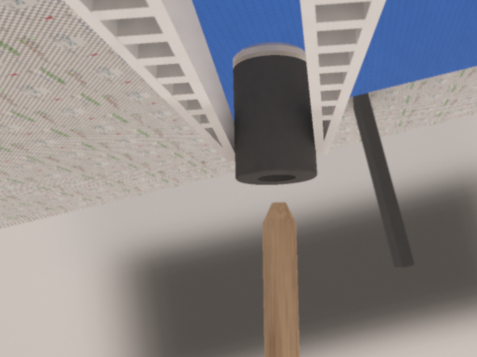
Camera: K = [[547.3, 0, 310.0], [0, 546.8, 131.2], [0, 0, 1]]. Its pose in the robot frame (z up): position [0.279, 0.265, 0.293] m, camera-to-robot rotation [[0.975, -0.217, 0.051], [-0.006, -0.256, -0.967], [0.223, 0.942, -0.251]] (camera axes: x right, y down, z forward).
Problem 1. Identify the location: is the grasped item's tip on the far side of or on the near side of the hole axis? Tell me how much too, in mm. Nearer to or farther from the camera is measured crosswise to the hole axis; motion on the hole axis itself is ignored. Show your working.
Leading end at (278, 202), hole at (276, 178)
Gap along the axis ≈ 8.0 mm
Pushed straight in, it lands at (277, 174)
Its miss has a component of 3.6 px to the near side
Scale that way ≈ 0.62 px/mm
Offset = 3.6 / 0.62 = 5.8 mm
Answer: Near side, 5.8 mm
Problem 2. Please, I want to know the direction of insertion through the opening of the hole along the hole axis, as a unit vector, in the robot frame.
[0.17, 0.00, -0.99]
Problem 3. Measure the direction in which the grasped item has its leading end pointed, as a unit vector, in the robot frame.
[0.19, 0.05, -0.98]
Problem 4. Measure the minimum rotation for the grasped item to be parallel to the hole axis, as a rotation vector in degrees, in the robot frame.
[-3, 1, 0]
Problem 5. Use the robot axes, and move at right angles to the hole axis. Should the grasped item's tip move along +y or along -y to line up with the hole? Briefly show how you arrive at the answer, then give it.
Move right ≈ -0.3 mm, along [0.98, -0.06, 0.17]
Move to the far side ≈ 5.7 mm, along [-0.06, -1.00, -0.01]
y: -0.3 × -0.06 + 5.7 × -1.0 = -5.7 mm
Answer: -y
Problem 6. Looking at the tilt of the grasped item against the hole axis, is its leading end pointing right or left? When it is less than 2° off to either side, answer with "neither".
neither
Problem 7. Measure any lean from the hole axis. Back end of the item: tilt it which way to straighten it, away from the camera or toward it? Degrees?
Toward the camera, 3°
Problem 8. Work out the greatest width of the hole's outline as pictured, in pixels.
39 px
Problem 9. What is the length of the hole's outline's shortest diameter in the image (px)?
7 px
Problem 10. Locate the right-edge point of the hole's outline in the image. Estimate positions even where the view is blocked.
(295, 177)
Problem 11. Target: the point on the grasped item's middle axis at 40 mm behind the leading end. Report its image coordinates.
(282, 354)
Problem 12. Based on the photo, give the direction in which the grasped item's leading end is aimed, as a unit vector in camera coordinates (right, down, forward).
[-0.03, -0.98, 0.21]
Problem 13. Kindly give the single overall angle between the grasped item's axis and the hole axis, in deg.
3°
